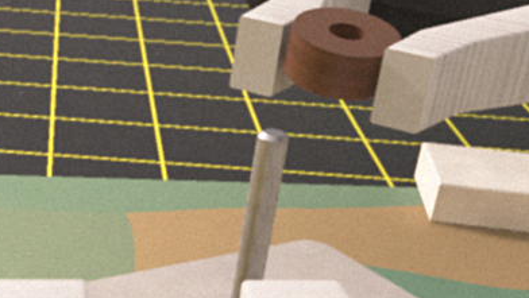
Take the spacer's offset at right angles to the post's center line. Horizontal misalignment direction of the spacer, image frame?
right
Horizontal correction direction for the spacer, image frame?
left
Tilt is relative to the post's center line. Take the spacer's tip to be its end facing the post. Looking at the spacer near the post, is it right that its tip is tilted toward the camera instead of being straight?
No
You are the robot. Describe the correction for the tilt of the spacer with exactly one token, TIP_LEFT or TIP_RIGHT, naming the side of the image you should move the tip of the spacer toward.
TIP_RIGHT
